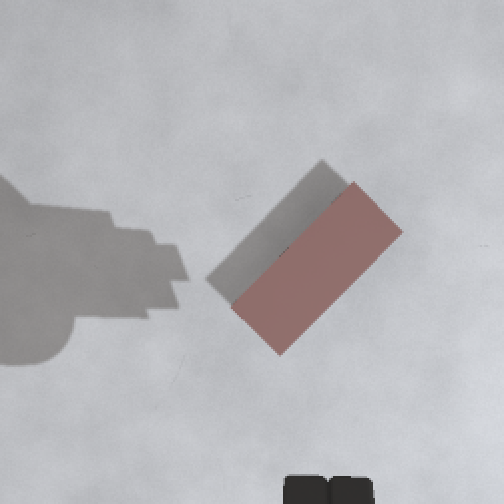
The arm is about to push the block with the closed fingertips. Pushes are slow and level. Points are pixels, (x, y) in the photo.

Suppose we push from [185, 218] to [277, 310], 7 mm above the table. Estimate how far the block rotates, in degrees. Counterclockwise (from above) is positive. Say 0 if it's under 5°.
40
